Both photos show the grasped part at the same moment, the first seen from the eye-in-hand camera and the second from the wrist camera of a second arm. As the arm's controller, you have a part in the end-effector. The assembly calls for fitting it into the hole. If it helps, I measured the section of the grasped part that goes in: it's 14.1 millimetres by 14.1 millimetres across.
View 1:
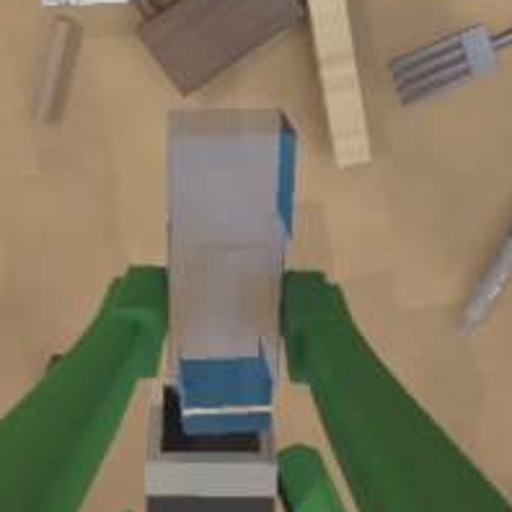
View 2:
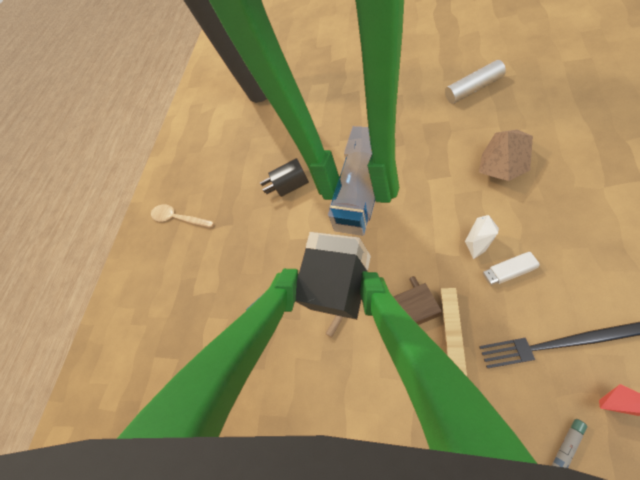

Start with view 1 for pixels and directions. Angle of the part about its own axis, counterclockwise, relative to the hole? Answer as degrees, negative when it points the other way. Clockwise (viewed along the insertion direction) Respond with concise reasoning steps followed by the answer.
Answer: Across its leading end, its midline runs from (182, 409) to (261, 405)
Matched to the hole, that would run from (182, 406) to (261, 407)
So it's rolled about 5° counterclockwise
=> +5
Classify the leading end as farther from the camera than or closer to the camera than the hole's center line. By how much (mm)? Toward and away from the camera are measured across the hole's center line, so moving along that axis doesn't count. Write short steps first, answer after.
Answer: View 1: leading end at (222, 407), hole at (210, 417)
View 2: leading end at (346, 226), hole at (341, 243)
Let g be the gap along the axis, d the offset away from view 1's camera, and s the offset to the right in view 1
s ≈ 2.1 mm
In view 1 it looks 1.6 mm out along the axis: 0.73 g + 0.68 d - 0.01 s = 1.6
In view 2 it looks 7.7 mm out along the axis: 0.95 g - 0.28 d + 0.11 s = 7.7
Solving: g = 6.5 mm, d = -4.6 mm
=> closer, 4.6 mm
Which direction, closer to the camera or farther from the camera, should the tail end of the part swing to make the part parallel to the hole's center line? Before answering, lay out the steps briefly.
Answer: If it were straight, the part would be seen about 48° from end-on
It's seen about 54° from end-on
Its tail end leans 54 - 48 = 6° farther from the camera, so its leading end points closer to the camera
=> closer
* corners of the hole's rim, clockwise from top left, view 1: (165, 386), (252, 386), (258, 450), (163, 450)
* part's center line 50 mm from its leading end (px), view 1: (229, 125)
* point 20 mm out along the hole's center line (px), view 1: (211, 326)
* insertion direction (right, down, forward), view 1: [0.00, 0.89, 0.46]
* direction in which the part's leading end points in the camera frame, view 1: [-0.01, 0.93, 0.36]
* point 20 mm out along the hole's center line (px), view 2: (351, 203)
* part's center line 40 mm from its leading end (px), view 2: (367, 153)
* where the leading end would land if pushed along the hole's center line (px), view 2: (342, 240)
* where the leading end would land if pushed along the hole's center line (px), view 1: (221, 436)
